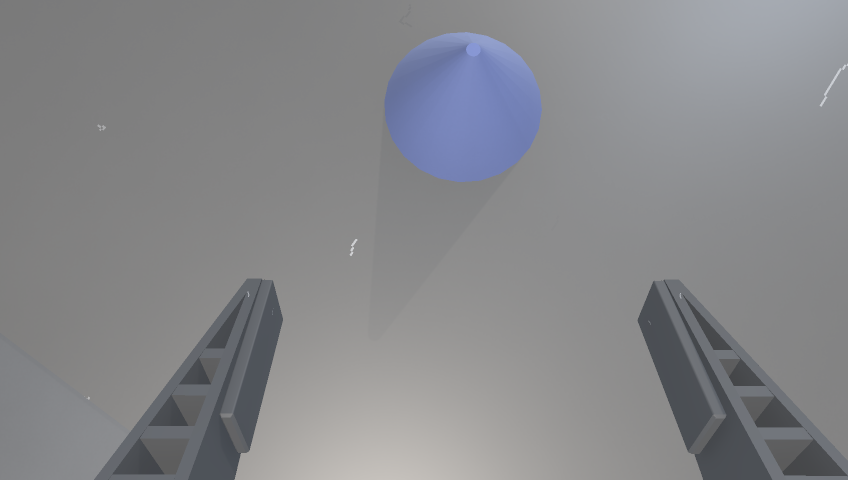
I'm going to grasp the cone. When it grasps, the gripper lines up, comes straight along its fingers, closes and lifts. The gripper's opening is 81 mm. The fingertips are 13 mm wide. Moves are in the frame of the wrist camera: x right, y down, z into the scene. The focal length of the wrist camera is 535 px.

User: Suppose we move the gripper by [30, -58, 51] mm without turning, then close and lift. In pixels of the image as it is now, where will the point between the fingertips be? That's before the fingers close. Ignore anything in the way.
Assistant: [545, 99]

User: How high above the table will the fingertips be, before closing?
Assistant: 22 mm

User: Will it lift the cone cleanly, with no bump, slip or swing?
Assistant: No

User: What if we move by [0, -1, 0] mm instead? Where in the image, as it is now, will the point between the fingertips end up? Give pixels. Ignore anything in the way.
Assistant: [461, 297]

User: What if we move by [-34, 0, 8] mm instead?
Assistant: [313, 295]

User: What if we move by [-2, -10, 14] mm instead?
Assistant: [450, 252]

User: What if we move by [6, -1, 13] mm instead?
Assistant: [483, 290]
